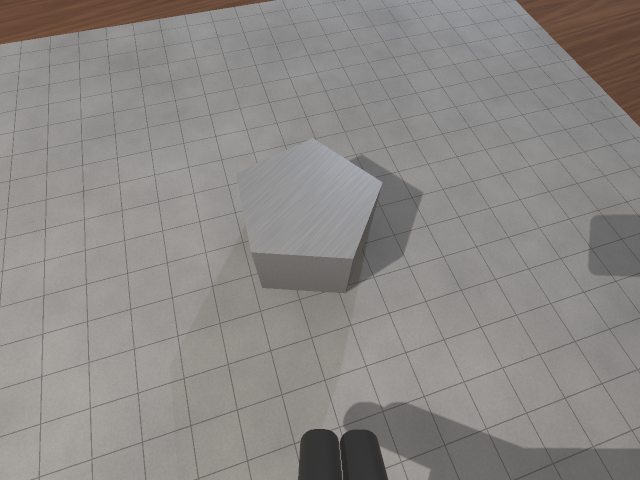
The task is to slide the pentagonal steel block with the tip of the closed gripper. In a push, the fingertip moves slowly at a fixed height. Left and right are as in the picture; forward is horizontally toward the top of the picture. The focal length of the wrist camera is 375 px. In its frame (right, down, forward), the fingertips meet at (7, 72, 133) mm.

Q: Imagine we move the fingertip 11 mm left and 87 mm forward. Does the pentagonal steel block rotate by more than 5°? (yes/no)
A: no

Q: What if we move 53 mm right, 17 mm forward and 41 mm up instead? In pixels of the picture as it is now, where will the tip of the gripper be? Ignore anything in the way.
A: (532, 373)

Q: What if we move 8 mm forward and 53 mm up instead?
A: (353, 404)

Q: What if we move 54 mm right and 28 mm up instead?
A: (528, 442)

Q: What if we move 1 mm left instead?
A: (335, 442)
